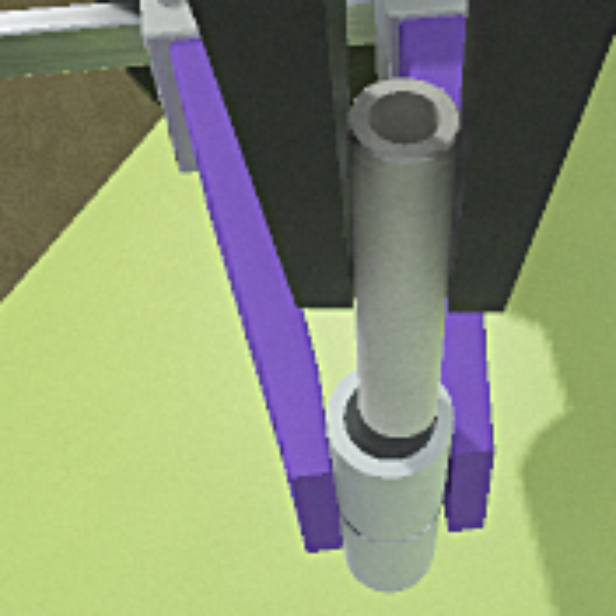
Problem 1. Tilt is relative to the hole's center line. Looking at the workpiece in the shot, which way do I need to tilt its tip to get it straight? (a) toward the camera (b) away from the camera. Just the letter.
b

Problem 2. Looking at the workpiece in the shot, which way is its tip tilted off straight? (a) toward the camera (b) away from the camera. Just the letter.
a

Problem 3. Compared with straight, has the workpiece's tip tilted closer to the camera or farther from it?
Closer to the camera.

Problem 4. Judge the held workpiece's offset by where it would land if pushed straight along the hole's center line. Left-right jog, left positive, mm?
0.9 mm

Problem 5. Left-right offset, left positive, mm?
-0.9 mm

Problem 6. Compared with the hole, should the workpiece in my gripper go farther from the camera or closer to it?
It should go closer to the camera.
